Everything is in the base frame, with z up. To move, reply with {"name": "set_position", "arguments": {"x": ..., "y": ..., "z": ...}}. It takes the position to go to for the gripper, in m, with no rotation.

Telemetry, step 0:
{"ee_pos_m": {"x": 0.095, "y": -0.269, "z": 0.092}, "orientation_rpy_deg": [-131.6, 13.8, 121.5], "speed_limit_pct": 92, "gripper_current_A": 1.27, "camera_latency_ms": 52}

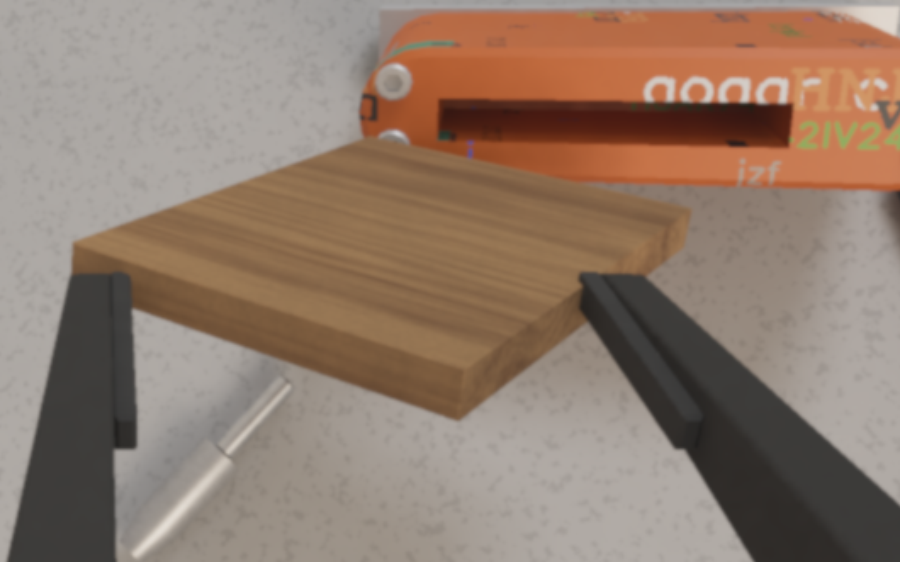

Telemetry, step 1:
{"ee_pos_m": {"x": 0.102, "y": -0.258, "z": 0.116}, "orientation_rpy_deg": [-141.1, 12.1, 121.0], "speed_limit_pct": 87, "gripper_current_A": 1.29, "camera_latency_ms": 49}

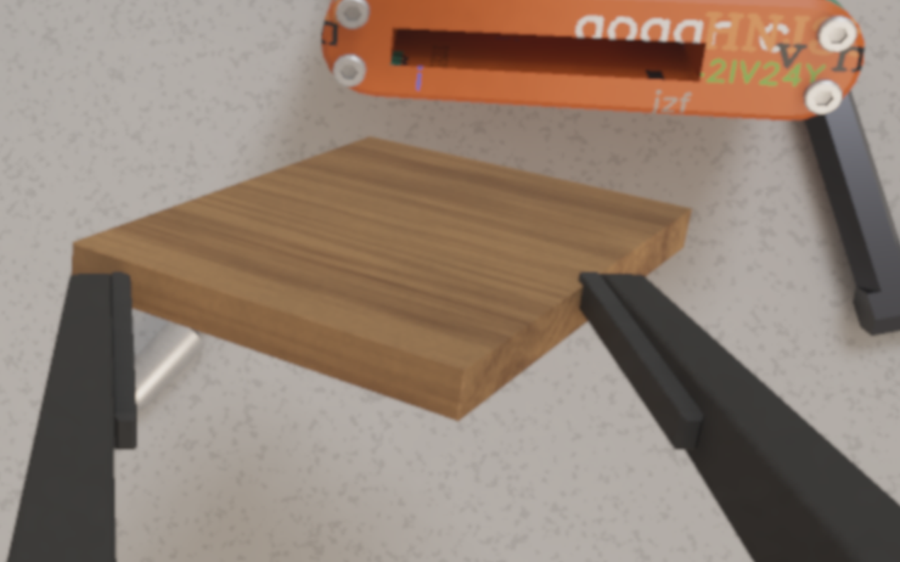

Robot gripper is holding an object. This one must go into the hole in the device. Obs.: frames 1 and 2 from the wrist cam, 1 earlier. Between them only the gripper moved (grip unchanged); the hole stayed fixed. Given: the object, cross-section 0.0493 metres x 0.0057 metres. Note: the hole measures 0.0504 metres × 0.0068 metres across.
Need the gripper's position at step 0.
{"x": 0.095, "y": -0.269, "z": 0.092}
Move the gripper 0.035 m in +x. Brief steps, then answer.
Now at {"x": 0.102, "y": -0.258, "z": 0.116}
Move by {"x": 0.035, "y": 0.000, "z": 0.000}
x: 0.102 + 0.035 = 0.137
y: -0.258 + 0.000 = -0.258
z: 0.116 + 0.000 = 0.116
Answer: {"name": "set_position", "arguments": {"x": 0.137, "y": -0.258, "z": 0.116}}
